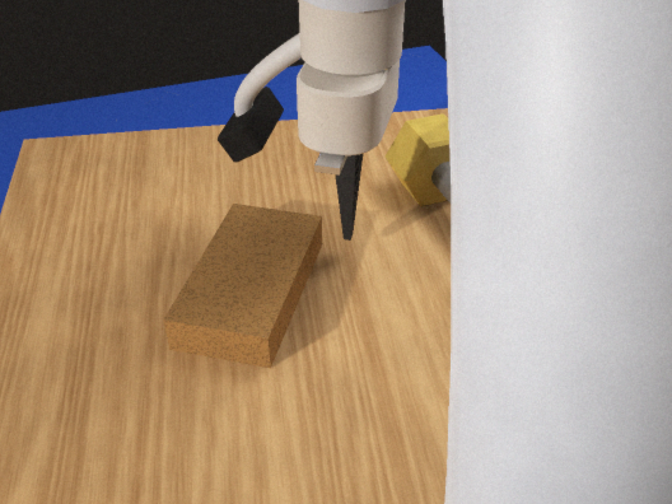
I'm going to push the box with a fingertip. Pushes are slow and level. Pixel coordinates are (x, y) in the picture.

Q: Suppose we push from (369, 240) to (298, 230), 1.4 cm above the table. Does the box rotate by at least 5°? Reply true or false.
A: true
